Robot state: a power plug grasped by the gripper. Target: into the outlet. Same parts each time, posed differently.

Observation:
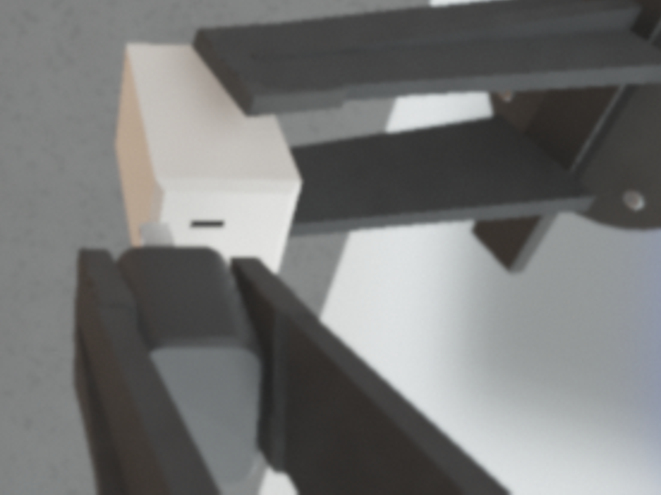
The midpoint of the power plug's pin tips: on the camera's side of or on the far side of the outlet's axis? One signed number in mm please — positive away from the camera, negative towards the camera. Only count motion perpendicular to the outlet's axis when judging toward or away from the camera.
-6.3

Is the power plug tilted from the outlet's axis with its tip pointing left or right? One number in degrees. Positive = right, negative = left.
-3

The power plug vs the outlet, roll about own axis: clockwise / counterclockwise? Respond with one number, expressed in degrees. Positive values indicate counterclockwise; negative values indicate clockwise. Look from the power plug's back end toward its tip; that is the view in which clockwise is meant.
+2

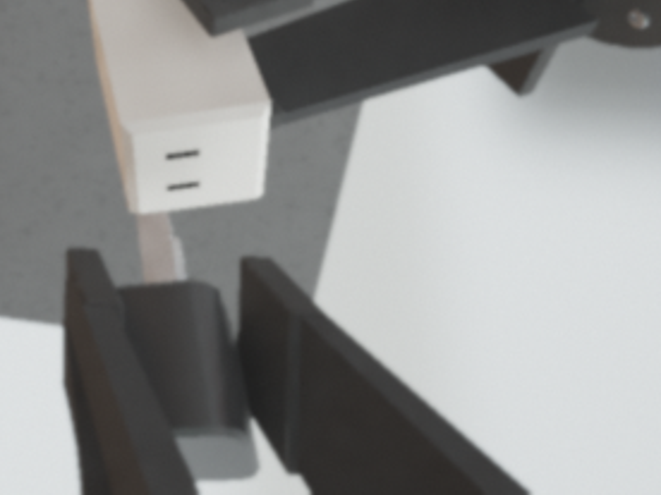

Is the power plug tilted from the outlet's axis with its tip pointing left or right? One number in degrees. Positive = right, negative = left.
+5

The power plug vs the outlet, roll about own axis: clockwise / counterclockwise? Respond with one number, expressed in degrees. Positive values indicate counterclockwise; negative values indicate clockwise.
+10

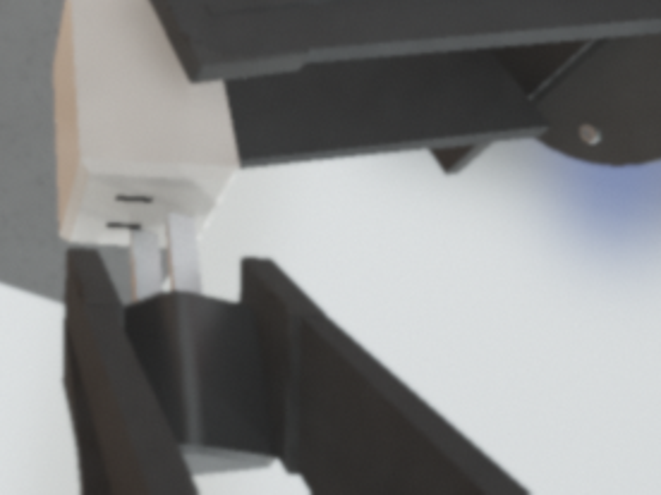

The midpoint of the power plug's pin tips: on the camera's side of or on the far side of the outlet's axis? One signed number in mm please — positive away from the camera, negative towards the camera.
+3.8

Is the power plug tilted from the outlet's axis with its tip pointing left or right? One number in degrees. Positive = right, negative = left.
+2

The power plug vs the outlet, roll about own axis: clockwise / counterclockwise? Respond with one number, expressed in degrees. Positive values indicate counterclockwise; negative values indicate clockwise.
-23

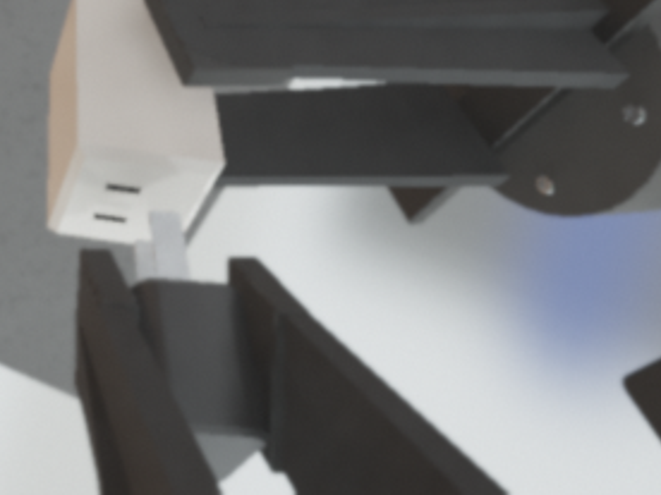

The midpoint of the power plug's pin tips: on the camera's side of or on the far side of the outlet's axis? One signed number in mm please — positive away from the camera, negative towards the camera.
-2.8

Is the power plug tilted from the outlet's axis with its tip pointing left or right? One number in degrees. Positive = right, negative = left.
-3

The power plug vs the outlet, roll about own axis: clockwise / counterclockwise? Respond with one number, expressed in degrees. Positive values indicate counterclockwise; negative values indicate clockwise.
+1

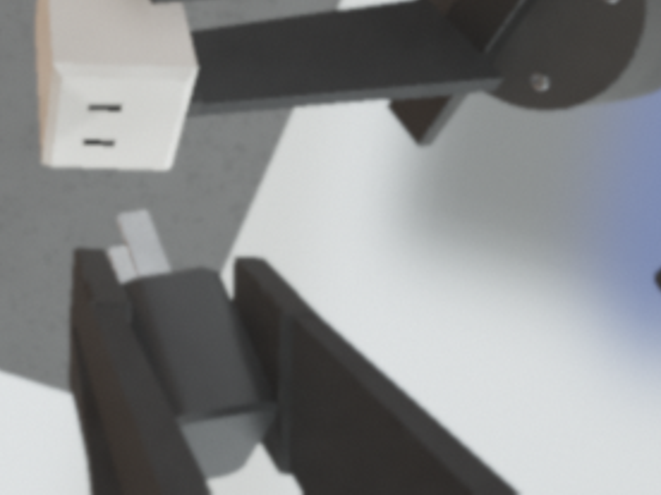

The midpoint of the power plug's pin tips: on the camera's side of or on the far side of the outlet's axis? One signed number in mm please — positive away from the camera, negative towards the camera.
+8.2

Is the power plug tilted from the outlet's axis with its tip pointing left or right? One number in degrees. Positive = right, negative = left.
-12

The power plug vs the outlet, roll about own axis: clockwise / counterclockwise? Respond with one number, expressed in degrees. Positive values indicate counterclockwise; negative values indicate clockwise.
-1

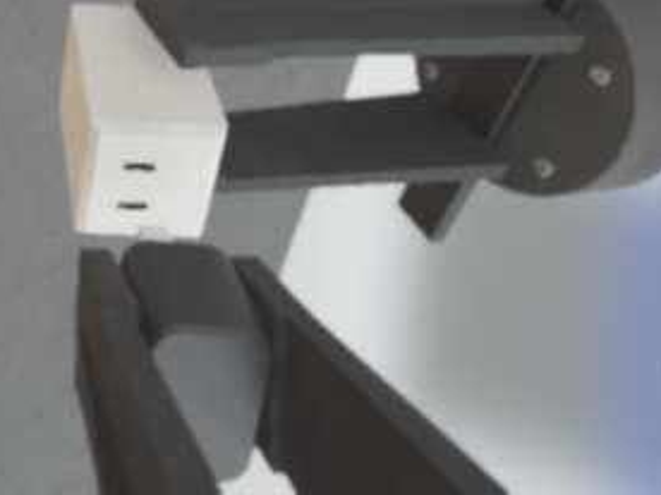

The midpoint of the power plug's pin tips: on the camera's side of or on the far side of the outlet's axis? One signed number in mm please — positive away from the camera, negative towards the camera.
+1.9

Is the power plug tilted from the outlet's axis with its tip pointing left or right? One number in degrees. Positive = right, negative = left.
-5

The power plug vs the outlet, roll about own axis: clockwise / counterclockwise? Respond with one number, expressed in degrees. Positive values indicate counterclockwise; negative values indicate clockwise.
-4

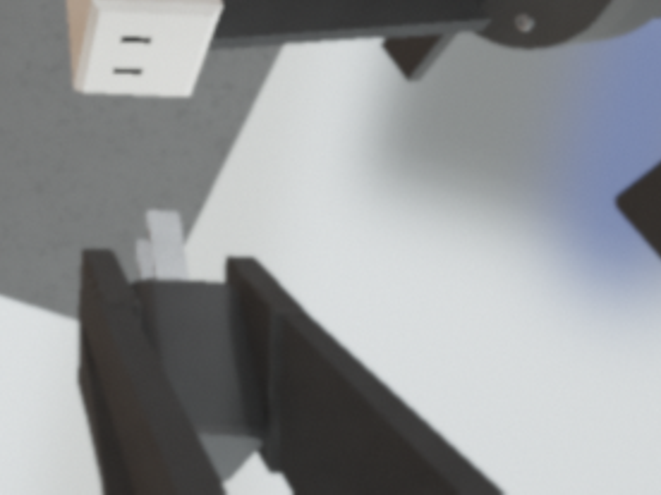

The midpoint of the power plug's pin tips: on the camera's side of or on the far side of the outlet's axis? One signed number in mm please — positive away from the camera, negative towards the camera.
0.0

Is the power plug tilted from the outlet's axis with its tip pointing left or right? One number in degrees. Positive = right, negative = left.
0

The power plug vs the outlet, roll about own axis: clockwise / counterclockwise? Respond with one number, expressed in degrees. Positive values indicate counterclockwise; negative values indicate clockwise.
0

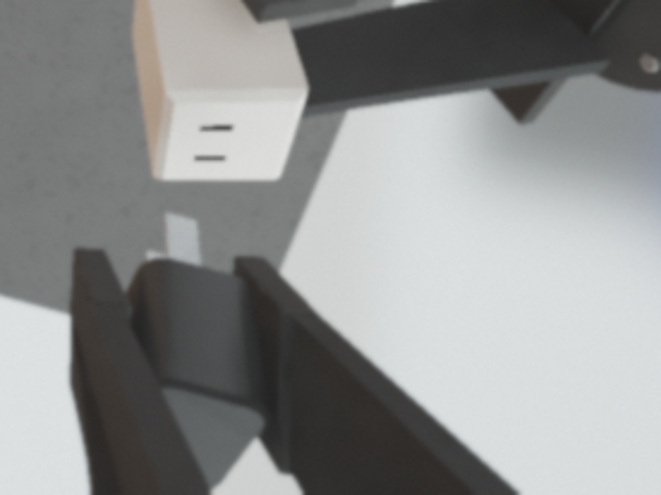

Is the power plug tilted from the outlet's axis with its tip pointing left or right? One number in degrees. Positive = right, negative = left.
+4

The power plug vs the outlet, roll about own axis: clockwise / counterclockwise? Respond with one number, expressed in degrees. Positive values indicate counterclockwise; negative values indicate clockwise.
-15
